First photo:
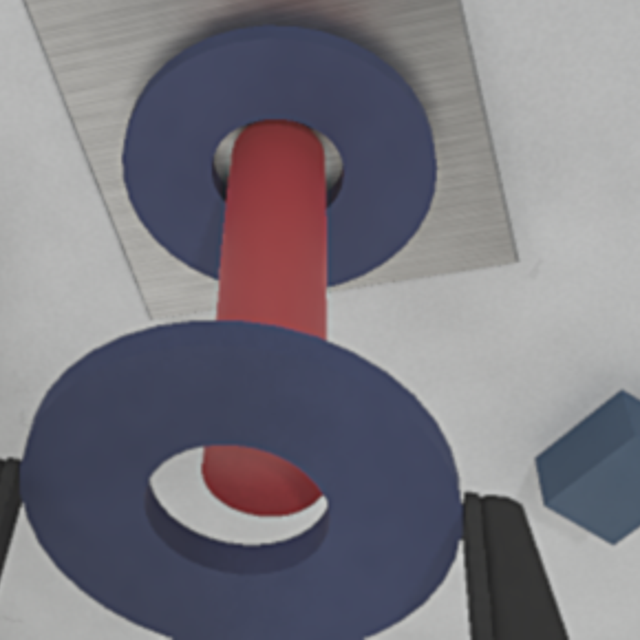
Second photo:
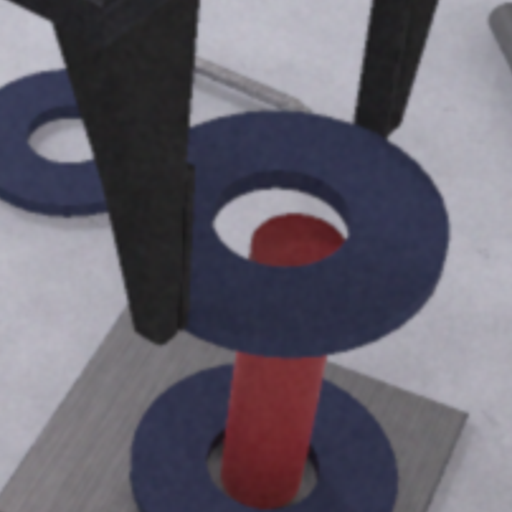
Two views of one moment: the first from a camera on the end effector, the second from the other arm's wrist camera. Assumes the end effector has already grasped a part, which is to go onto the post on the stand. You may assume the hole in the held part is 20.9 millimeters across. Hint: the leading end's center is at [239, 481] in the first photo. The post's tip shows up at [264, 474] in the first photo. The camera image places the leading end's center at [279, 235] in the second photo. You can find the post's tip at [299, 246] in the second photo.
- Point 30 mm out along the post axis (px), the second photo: [324, 96]
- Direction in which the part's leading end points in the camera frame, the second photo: [0.08, 0.65, 0.75]
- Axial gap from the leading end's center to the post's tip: 3 mm
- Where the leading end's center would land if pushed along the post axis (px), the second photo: [277, 249]
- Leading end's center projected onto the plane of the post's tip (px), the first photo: [240, 460]
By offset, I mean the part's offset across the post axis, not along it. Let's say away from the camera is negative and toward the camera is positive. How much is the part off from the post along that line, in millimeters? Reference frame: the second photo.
+1 mm
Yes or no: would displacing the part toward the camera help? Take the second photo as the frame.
No
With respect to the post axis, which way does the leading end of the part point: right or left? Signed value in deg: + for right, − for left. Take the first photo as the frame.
+2
